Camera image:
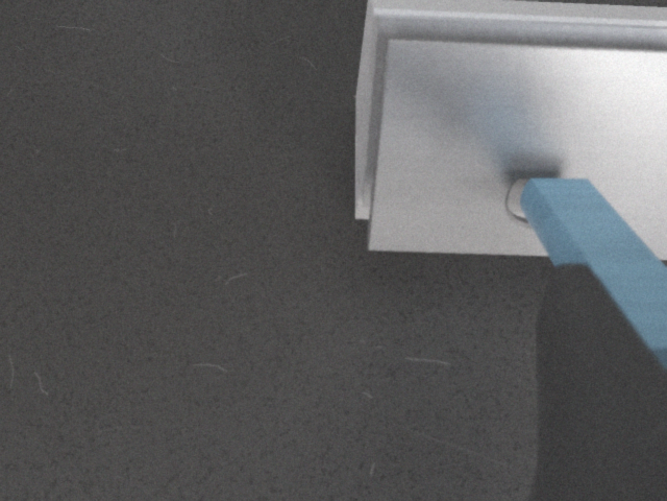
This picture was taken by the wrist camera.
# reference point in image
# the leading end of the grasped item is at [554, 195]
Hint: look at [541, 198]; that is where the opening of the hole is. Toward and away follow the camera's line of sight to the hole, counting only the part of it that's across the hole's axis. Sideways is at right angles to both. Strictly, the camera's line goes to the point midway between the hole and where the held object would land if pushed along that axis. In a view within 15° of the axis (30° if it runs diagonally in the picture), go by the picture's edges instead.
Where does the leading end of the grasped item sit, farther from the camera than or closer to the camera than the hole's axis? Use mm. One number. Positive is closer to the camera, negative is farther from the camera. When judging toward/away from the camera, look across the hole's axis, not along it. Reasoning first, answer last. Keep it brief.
Tip at [554, 195], hole at [541, 198]
Gap along the axis ≈ 6.6 mm
Pushed straight in, it lands at [544, 182]
Its miss has a component of 11.6 px closer to the camera
Scale that way ≈ 3.41 px/mm
Offset = 11.6 / 3.41 = 3.4 mm
Final answer: 3.4
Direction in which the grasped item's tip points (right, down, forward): [0.00, -0.58, 0.82]
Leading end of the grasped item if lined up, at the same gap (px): [550, 212]
